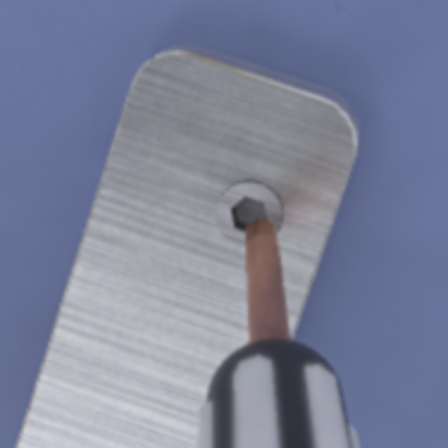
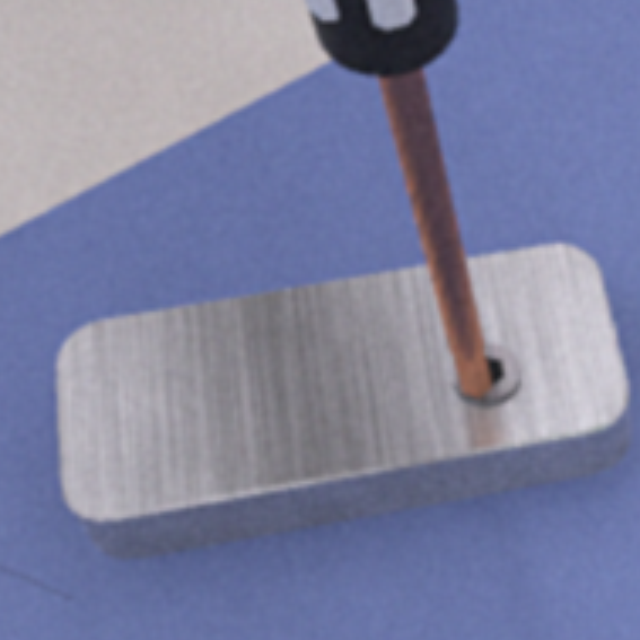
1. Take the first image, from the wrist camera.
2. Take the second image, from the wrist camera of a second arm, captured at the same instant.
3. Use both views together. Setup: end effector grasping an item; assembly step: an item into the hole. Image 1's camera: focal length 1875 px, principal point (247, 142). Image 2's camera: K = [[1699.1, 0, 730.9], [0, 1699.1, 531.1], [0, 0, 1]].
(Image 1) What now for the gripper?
Swing the item's tail end 6° left and 3° toward the top of the picture, pivoting on its leading end. Move the item 2 mm left and 2 mm toward the top of the picture. Then guide it straight in.

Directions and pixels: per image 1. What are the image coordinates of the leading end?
(261, 232)

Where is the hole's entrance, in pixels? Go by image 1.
(249, 215)

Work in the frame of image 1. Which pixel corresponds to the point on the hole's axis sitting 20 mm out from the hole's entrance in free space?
(234, 244)

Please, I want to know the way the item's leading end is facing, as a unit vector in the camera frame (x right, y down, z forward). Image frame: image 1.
[-0.01, -0.18, 0.98]

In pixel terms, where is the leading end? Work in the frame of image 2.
(476, 383)

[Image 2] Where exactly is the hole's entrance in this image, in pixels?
(486, 371)

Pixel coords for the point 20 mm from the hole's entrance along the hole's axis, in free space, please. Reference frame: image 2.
(466, 275)

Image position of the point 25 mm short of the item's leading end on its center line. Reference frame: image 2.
(451, 281)

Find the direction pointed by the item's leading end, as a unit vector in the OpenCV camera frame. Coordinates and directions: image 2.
[-0.03, 0.38, 0.92]

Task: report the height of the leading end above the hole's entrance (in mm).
1 mm

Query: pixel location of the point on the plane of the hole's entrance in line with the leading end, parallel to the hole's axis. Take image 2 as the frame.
(477, 387)

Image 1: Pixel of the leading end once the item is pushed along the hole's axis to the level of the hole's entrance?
(261, 231)
